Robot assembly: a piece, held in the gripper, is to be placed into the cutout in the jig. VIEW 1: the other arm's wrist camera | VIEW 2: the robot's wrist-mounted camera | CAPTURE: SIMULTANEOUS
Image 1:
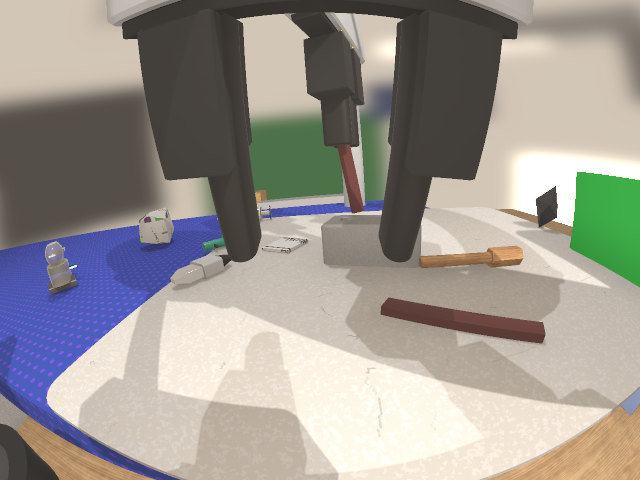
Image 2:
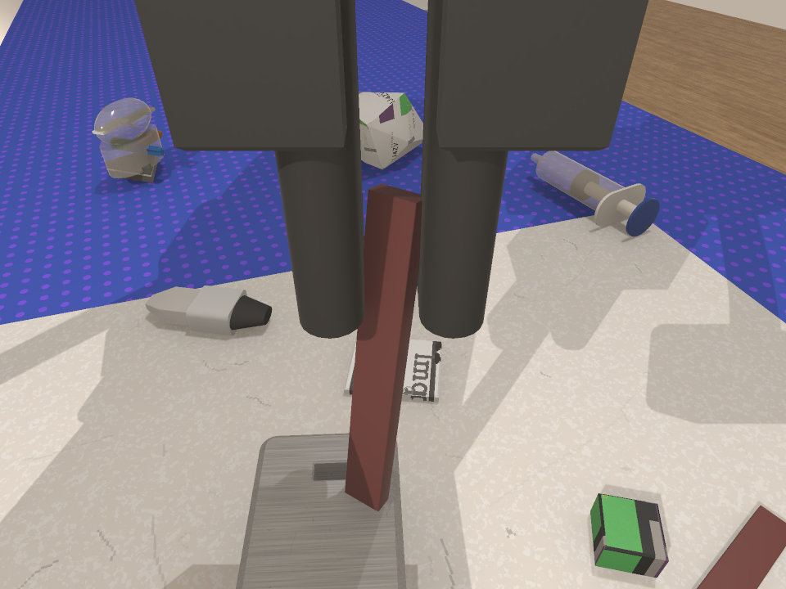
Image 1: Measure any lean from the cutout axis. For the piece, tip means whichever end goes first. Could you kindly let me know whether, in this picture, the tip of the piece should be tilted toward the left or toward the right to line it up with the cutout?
The tip should be tilted toward the left.

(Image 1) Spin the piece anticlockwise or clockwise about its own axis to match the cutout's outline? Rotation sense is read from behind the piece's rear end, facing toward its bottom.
Anticlockwise

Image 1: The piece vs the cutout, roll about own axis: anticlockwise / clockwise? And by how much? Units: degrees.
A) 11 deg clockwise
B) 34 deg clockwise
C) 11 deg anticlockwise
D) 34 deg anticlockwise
B

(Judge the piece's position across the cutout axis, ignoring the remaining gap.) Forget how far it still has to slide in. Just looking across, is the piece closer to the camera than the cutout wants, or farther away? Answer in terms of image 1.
farther away

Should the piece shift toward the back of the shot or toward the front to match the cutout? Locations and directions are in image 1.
Toward the front

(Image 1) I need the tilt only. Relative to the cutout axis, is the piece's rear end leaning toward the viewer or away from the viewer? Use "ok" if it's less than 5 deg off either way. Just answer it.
Away

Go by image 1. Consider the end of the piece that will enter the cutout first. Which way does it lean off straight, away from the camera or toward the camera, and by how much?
Toward the camera, 8°

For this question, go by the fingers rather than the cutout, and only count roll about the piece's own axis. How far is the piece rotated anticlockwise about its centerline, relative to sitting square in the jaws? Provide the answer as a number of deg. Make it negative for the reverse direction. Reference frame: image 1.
-31

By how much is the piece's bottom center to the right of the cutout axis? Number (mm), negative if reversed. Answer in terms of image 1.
11

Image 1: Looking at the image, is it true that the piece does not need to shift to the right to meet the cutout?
Yes
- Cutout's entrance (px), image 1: [343, 218]
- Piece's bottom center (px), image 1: [358, 212]
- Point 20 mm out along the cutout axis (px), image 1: [342, 192]
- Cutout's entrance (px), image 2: [333, 470]
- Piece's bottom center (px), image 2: [366, 495]
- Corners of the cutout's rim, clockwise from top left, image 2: [314, 462], [352, 461], [352, 478], [313, 479]
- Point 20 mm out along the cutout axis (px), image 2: [327, 423]
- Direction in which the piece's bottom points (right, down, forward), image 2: [-0.10, 0.87, 0.48]
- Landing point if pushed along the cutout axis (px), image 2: [366, 502]
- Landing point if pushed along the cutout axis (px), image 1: [358, 216]
